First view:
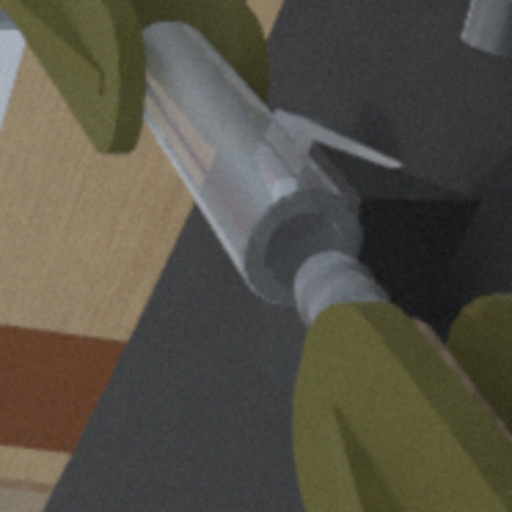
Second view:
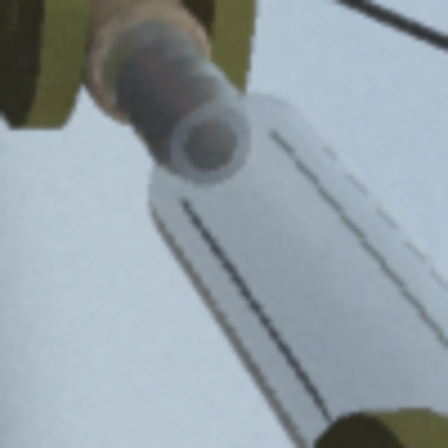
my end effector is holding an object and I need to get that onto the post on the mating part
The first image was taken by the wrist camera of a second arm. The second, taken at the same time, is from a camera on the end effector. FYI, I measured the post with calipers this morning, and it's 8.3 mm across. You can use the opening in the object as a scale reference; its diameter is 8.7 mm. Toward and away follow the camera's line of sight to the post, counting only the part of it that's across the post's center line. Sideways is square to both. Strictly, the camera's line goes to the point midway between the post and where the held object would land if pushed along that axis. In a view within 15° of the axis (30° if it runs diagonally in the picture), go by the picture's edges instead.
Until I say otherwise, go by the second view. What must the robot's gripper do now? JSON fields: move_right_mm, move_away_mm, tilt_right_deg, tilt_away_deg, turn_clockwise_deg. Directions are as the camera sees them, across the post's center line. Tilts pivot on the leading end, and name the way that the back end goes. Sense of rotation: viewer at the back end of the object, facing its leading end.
{"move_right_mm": 0.0, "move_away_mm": 0.0, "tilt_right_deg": 0, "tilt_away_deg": 0, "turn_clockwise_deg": 0}

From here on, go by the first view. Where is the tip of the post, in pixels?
(324, 279)

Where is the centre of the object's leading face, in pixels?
(303, 250)

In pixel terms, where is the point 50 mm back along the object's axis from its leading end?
(174, 77)

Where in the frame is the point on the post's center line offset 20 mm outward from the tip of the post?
(260, 191)

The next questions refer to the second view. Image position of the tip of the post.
(210, 145)

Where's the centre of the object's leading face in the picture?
(237, 180)

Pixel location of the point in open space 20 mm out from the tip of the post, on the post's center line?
(305, 269)

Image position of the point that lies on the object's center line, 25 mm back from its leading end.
(368, 354)

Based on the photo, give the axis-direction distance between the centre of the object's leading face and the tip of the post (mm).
6.1 mm

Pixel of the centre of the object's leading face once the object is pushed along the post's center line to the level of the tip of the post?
(210, 145)

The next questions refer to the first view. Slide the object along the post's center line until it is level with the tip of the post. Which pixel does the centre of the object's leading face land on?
(324, 279)
